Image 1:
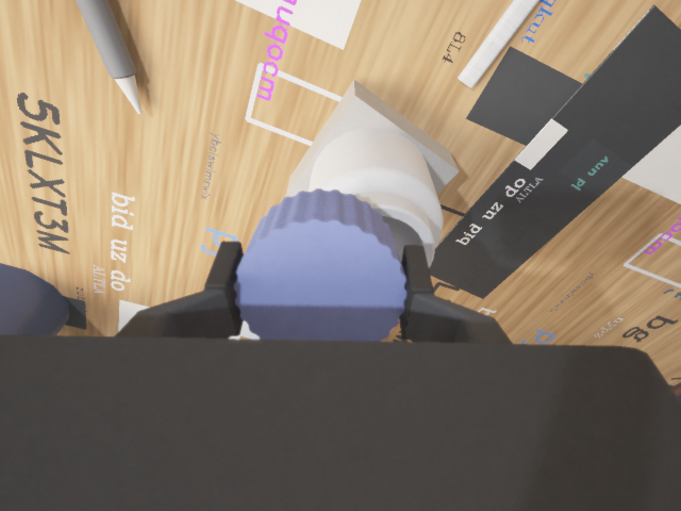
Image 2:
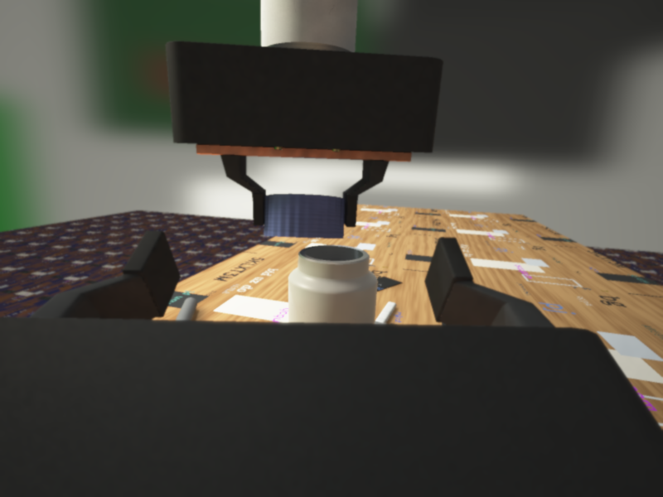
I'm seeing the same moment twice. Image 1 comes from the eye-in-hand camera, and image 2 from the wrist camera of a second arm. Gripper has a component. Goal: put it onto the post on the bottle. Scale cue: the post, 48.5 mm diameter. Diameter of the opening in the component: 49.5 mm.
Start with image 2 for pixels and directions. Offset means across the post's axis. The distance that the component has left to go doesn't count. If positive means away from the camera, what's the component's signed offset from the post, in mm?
+5 mm

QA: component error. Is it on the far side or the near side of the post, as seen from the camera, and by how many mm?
Far side, 5 mm

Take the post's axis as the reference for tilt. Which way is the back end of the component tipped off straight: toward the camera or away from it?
The back end is tipped away from the camera.

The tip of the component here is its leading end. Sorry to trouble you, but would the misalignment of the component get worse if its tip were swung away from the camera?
No

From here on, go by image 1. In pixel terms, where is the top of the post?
(375, 256)

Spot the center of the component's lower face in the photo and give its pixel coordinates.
(323, 257)

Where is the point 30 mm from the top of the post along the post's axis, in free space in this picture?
(379, 311)

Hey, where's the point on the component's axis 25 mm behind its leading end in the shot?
(321, 295)

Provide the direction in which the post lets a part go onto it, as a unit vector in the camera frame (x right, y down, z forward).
[0.01, -0.65, 0.76]

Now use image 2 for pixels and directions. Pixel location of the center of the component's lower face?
(304, 236)

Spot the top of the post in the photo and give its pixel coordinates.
(333, 252)

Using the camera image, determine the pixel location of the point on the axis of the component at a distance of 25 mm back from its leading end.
(305, 200)

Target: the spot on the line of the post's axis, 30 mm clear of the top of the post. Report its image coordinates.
(335, 208)

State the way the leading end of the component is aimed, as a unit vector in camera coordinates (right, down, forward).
[-0.03, 1.00, 0.05]

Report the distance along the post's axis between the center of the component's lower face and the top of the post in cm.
0.9 cm

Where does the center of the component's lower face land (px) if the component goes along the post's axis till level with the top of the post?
(303, 250)

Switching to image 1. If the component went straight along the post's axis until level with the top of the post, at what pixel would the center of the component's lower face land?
(325, 242)

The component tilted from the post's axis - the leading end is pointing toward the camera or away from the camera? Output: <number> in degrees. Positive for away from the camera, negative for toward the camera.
+11

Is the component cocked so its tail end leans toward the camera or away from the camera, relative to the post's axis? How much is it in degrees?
toward, 11°

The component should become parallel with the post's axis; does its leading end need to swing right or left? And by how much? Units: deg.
right, 2°
